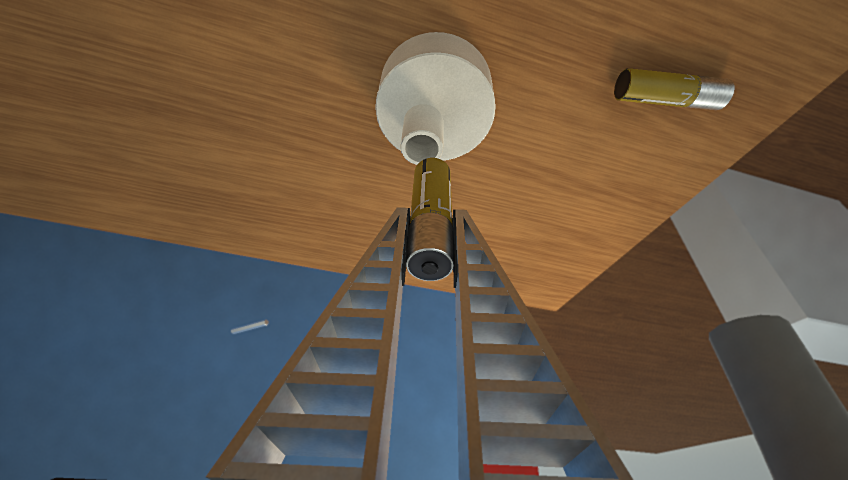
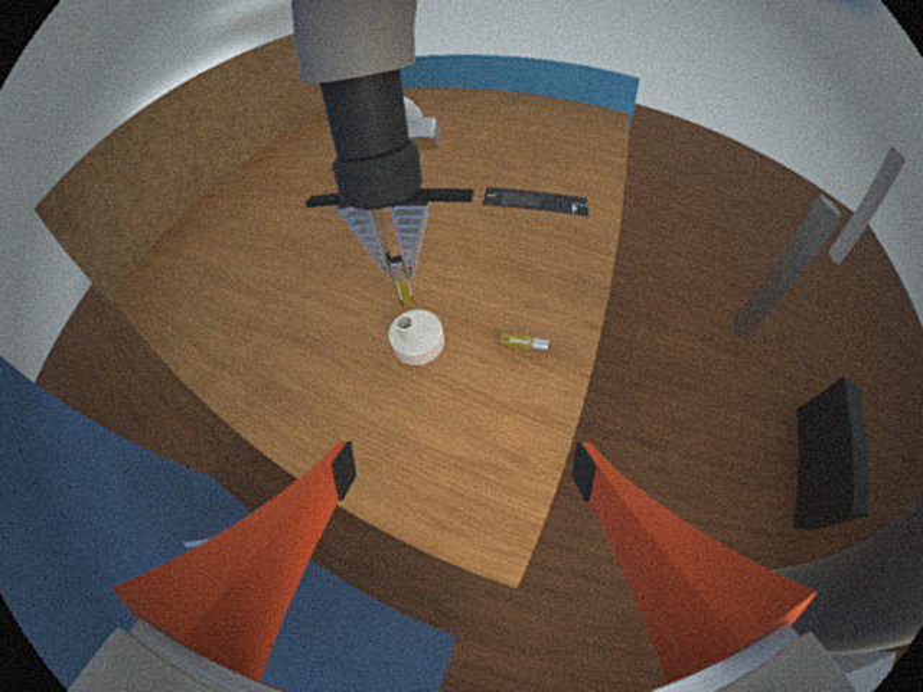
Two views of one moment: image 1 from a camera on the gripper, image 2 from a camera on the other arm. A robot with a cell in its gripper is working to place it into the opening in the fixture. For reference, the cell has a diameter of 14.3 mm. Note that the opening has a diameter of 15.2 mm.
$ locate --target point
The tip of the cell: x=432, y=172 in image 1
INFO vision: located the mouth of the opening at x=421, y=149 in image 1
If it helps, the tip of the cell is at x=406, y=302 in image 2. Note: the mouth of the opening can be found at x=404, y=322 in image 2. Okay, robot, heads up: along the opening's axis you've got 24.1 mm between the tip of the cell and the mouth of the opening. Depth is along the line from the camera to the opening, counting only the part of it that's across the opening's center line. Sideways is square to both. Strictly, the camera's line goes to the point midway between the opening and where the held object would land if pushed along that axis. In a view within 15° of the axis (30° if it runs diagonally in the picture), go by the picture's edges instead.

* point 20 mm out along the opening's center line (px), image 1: x=419, y=178
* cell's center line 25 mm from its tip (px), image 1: x=431, y=212
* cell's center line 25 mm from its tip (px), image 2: x=401, y=281
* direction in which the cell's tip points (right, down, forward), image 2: [0.03, 0.64, 0.77]
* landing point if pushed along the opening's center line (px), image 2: x=411, y=317
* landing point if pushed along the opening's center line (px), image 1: x=433, y=136
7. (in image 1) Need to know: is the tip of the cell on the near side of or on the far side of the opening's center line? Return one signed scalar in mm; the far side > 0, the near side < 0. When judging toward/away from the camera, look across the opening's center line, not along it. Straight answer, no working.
-6.9
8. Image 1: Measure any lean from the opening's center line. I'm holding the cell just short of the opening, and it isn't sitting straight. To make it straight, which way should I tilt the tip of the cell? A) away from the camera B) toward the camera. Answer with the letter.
B
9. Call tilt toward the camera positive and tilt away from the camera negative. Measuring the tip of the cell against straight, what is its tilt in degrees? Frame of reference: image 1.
-8°
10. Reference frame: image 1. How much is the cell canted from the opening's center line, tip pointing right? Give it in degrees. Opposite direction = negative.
0
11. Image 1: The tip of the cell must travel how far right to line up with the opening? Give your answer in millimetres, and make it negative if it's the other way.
-5.0
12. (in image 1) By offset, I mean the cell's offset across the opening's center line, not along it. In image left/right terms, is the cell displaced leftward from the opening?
No
